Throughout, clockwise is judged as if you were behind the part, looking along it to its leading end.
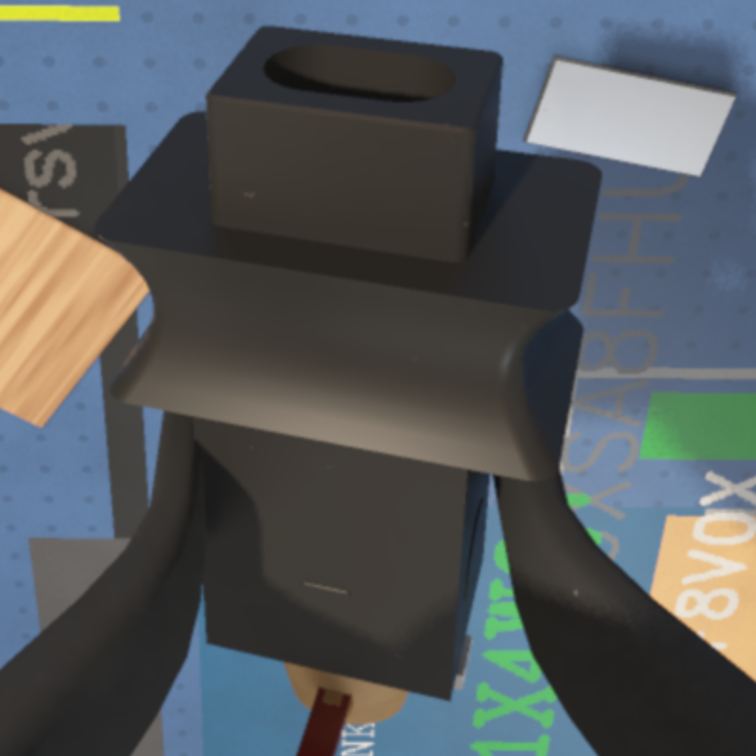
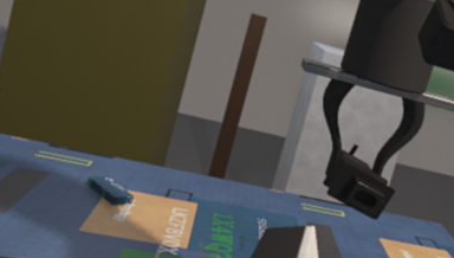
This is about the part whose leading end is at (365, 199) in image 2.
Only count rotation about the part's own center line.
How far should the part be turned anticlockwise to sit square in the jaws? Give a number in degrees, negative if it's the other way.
-16
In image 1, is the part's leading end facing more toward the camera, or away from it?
Toward
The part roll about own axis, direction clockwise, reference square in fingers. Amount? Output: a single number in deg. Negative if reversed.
-16
